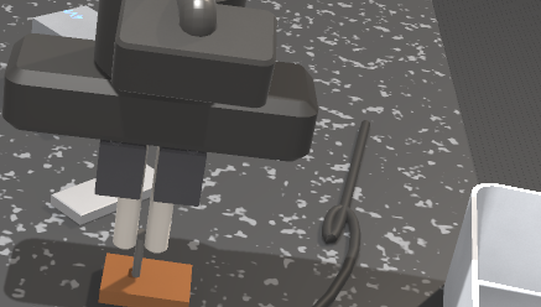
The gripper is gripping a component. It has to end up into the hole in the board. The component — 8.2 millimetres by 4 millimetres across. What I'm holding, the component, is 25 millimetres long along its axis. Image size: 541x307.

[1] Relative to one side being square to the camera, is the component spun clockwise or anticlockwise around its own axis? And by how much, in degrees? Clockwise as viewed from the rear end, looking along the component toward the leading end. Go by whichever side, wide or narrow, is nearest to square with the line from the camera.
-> Can't tell exactly from this view: probably between 13.0 deg clockwise and 18.0 deg anticlockwise. I'd look again from closer, or from another side.
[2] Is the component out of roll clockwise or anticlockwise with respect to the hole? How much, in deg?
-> Unclear from this view: somewhere between 25.0 deg clockwise and 6.0 deg anticlockwise. A closer look or another angle would help.
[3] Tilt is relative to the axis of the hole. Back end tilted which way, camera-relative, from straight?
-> Toward the camera.
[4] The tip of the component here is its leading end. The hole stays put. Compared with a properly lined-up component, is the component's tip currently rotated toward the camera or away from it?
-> The tip is rotated 9.6° away from the camera.
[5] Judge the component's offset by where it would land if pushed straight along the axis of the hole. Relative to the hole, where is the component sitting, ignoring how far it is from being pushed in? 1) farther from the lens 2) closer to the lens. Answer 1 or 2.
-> 2
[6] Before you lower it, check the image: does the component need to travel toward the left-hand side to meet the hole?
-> Yes
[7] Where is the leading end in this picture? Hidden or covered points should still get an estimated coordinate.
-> (136, 271)
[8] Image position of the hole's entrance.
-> (133, 272)
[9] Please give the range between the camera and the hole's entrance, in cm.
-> 61.1 cm
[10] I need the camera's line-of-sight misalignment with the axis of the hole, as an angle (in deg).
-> 55.1 deg
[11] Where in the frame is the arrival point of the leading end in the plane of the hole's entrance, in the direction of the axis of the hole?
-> (135, 276)
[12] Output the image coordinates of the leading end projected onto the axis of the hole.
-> (133, 267)
